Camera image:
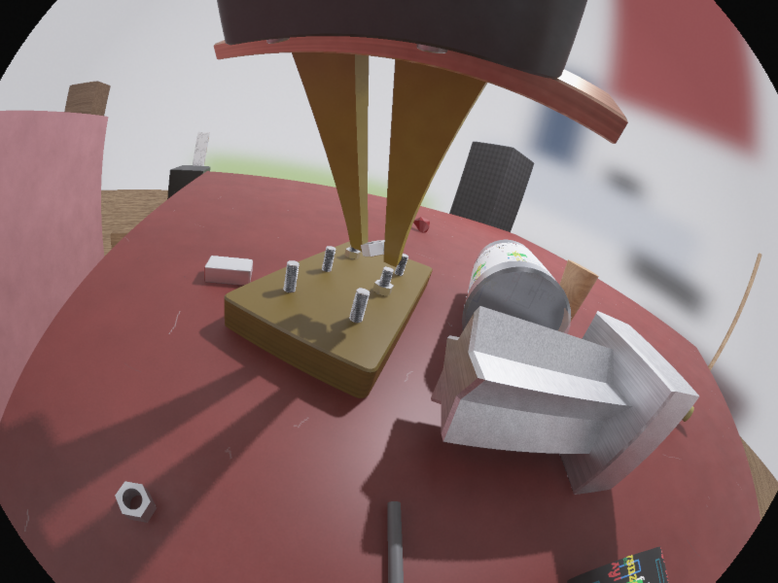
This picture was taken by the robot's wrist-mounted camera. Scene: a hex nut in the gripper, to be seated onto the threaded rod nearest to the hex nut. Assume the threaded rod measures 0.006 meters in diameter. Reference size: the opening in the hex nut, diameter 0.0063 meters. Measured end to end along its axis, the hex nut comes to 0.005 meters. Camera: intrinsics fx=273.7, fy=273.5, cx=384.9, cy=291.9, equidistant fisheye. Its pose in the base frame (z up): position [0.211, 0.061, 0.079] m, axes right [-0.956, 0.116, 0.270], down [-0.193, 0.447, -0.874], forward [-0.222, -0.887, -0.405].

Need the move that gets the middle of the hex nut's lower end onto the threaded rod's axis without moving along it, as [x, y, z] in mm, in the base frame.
[2.0, 5.9, 0.0]
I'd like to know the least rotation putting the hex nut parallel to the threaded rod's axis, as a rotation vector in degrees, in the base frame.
[-10, -24, 0]
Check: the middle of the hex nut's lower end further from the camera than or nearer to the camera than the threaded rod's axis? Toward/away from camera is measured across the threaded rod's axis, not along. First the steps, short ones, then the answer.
Lower end at (375,254), threaded rod at (363,291)
Gap along the axis ≈ 15.2 mm
Pushed straight on, it lands at (367,286)
Its miss has a component of 5.9 px further from the camera
Scale that way ≈ 0.95 px/mm
Offset = 5.9 / 0.95 = 6.2 mm
Final answer: Further
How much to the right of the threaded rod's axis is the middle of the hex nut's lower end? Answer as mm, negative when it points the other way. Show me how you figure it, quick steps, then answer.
Lower end at (375,254), threaded rod at (363,291)
Gap along the axis ≈ 15.2 mm
Pushed straight on, it lands at (367,286)
Its miss has a component of 2.3 px to the right
Scale that way ≈ 2.31 px/mm
Offset = 2.3 / 2.31 = 1.0 mm
Final answer: 1.0
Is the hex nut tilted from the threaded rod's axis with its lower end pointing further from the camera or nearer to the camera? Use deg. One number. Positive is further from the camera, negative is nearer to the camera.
-7
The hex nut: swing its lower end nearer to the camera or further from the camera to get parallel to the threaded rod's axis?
Further
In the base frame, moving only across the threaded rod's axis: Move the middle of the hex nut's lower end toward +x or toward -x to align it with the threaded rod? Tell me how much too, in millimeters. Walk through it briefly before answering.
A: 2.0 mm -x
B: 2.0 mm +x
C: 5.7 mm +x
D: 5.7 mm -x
Move to the right ≈ -1.0 mm, along [-0.99, 0.16, 0.00]
Move further from the camera ≈ -6.1 mm, along [-0.16, -0.99, 0.00]
x: -1.0 × -0.99 + -6.1 × -0.16 = 2.0 mm
Final answer: B
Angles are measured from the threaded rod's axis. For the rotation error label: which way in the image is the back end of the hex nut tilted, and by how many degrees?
Left, 25°
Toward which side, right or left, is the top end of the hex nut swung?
left
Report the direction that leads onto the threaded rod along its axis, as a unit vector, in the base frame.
[0.00, 0.00, -1.00]
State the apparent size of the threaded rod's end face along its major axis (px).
14 px
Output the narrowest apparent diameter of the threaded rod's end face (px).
6 px
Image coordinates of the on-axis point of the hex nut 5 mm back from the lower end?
(373,242)
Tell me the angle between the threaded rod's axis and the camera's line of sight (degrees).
65°
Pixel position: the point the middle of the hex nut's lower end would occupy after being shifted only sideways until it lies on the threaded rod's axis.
(372,257)
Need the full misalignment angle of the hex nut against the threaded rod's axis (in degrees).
26°
